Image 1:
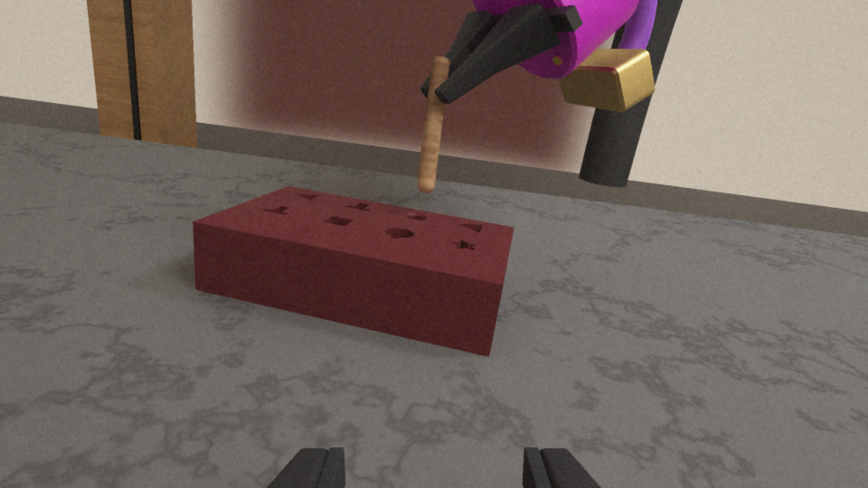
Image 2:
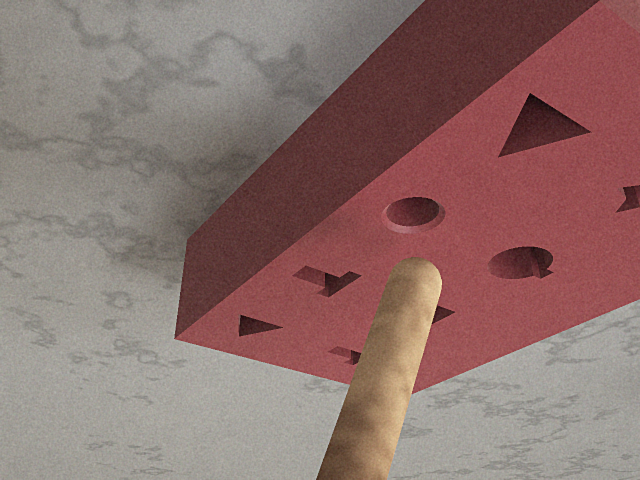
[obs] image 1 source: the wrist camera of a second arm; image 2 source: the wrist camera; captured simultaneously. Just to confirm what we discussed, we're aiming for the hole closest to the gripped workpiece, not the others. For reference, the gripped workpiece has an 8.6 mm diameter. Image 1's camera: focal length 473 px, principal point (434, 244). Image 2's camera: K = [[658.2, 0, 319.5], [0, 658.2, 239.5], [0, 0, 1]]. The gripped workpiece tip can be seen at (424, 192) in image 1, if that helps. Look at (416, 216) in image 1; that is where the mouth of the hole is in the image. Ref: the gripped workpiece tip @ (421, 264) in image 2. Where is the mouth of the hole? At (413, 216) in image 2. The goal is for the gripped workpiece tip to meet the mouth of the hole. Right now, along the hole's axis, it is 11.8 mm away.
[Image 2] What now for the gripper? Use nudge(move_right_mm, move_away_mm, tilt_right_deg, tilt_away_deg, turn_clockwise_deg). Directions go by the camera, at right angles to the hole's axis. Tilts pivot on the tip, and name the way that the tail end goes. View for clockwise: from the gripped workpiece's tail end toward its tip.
nudge(-0.6, 2.9, 18, 12, 0)
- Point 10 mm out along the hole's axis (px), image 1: (418, 196)
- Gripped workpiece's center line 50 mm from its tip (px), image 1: (437, 89)
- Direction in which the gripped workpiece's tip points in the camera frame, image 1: [-0.12, 0.99, -0.03]
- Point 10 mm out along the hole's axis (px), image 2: (417, 264)
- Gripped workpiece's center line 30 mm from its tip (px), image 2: (369, 425)
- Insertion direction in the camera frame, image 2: [0.00, -0.84, 0.54]
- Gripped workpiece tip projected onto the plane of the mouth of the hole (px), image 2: (415, 206)
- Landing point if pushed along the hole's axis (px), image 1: (421, 216)
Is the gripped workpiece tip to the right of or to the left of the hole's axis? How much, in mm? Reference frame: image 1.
Right, 2.7 mm
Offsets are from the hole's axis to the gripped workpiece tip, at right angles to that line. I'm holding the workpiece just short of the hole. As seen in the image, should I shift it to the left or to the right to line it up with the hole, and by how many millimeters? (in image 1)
To the left, 2.7 mm
